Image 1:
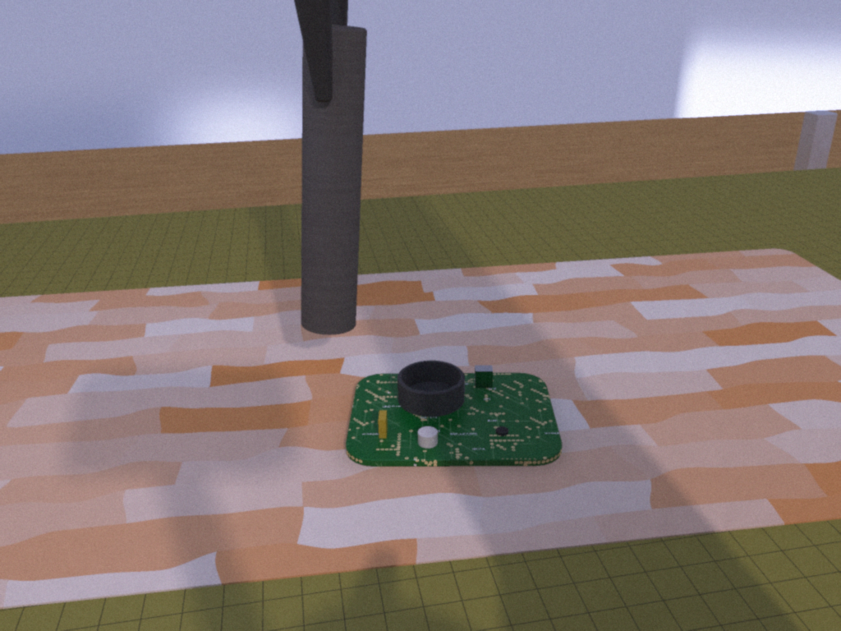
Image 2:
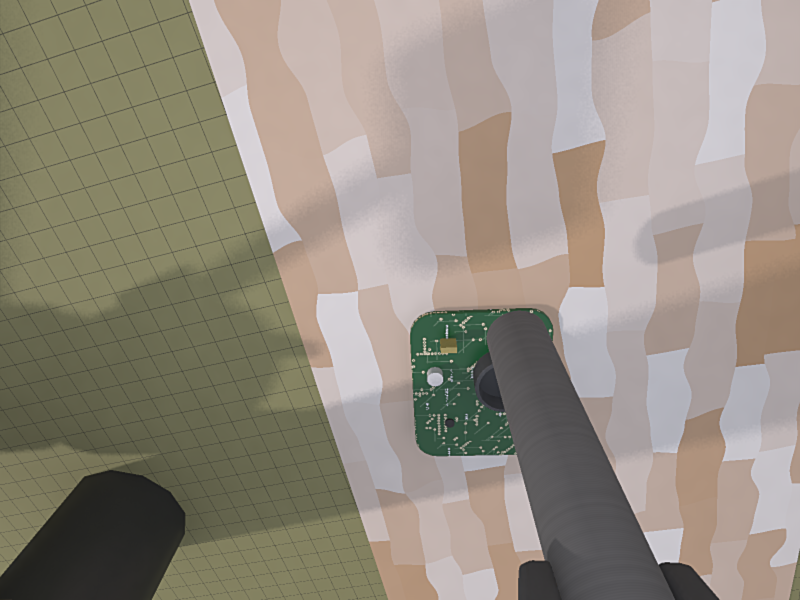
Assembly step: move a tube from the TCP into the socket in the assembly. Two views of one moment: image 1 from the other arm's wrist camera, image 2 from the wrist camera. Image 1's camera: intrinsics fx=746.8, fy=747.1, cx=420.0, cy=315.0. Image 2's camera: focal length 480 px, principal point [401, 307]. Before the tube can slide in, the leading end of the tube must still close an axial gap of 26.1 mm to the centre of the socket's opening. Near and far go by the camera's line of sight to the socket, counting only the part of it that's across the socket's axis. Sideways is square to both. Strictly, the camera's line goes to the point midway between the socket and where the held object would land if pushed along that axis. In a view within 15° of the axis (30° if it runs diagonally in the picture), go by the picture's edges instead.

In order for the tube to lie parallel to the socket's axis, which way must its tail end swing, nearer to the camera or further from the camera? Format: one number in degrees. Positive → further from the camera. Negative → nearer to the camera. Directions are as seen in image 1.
-1

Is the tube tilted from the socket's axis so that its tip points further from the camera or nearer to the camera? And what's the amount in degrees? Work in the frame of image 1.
1 degree nearer

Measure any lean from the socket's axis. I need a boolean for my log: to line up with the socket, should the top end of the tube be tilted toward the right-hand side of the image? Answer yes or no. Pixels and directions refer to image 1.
no

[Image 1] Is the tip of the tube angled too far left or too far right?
Too far left

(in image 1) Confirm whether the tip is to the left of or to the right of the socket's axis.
left
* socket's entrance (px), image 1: [431, 376]
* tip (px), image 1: [328, 323]
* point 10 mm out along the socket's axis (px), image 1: [430, 355]
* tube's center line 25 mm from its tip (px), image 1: [329, 265]
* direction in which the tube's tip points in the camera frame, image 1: [-0.07, 0.91, 0.40]
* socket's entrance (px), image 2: [506, 387]
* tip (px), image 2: [516, 336]
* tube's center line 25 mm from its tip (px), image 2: [531, 378]
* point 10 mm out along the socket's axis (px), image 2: [510, 400]
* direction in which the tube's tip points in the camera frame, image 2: [0.00, -0.50, 0.87]
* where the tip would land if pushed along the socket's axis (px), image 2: [505, 306]
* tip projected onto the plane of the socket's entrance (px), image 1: [332, 379]
